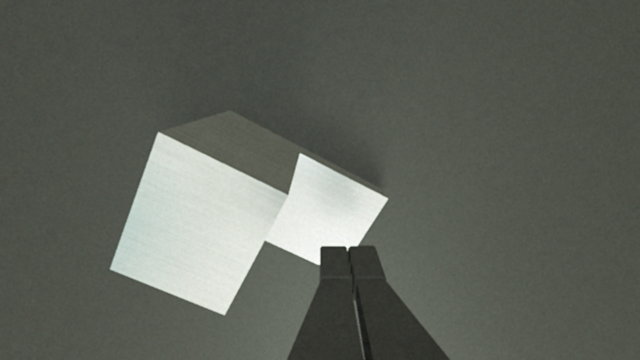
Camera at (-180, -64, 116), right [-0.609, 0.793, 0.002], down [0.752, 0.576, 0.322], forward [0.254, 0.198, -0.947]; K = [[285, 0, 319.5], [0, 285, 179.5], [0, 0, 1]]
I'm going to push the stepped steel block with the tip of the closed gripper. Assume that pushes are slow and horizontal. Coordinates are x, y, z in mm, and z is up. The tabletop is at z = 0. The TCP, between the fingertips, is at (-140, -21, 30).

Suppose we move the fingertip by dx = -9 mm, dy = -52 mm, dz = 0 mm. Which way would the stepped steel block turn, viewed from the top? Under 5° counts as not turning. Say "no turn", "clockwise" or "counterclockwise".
counterclockwise
